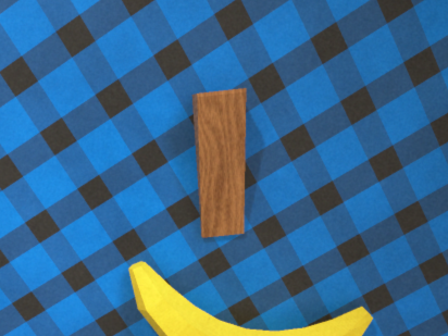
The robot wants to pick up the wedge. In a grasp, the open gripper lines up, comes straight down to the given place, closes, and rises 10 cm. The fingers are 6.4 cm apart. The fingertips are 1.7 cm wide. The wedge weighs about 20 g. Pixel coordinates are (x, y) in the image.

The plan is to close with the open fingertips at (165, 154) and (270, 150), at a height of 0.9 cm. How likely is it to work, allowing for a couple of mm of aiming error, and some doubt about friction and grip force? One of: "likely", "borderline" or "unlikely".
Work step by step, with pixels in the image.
Way in: clear.
The fingers overlap it by 0.9 cm from their tips.
Width at the pads: 2.8 cm
Once gripped, the pads press on it head-on.
Weight: about 20 g
Center of mass: (219, 148), 0.2 cm horizontally from the middle of where it's gripped
The pads can hold that.
Answer: likely
